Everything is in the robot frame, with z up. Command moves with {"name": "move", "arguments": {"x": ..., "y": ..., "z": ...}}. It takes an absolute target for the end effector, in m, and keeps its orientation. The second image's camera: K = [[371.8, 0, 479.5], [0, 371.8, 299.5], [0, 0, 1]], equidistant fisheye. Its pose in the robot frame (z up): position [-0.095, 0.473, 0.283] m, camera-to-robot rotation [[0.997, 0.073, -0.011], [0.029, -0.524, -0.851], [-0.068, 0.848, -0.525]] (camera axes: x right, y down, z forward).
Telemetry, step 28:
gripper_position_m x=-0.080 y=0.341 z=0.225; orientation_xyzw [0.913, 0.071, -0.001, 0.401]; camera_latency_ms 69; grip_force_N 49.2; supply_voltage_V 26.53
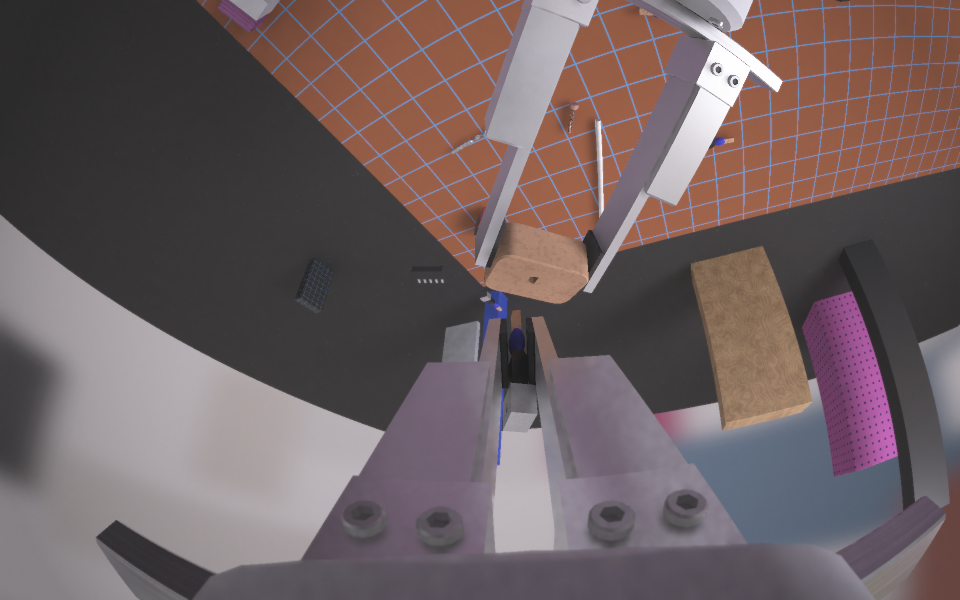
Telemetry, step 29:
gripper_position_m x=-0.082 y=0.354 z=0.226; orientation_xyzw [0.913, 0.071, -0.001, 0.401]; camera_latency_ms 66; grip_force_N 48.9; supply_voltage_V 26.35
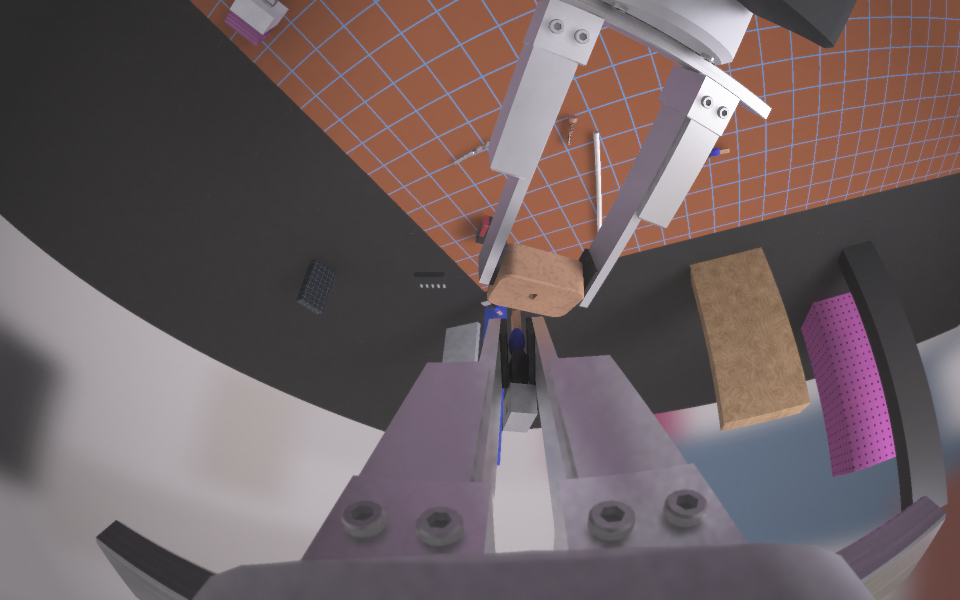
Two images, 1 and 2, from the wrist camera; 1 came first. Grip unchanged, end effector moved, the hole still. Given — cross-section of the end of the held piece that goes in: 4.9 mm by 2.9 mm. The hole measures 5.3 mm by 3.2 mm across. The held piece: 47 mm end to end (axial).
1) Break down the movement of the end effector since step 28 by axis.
x=-0.002 y=0.013 z=0.001
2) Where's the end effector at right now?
x=-0.082 y=0.354 z=0.226
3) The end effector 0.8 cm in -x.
{"name": "move", "arguments": {"x": -0.090, "y": 0.354, "z": 0.226}}
